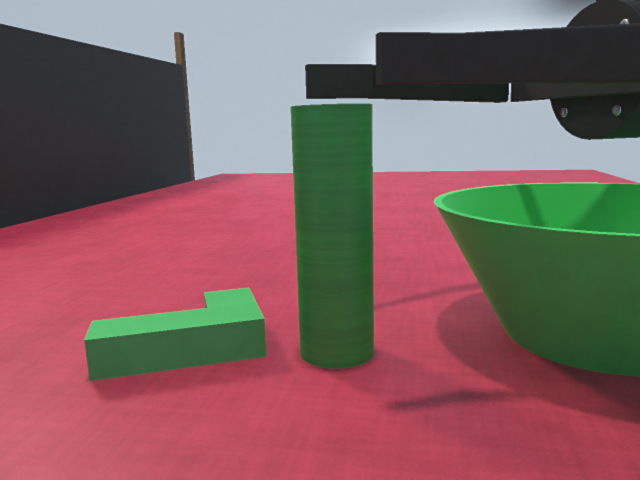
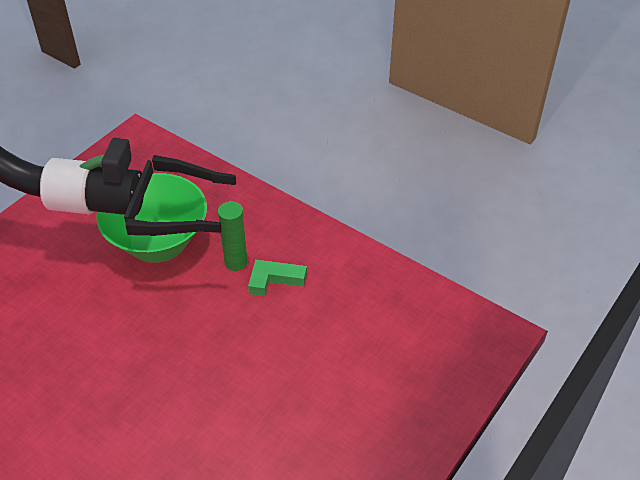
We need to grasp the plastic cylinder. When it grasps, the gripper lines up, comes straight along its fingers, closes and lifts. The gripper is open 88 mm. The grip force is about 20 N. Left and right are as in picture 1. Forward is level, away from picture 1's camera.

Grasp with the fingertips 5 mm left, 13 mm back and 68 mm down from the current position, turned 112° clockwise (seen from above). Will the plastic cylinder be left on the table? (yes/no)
yes
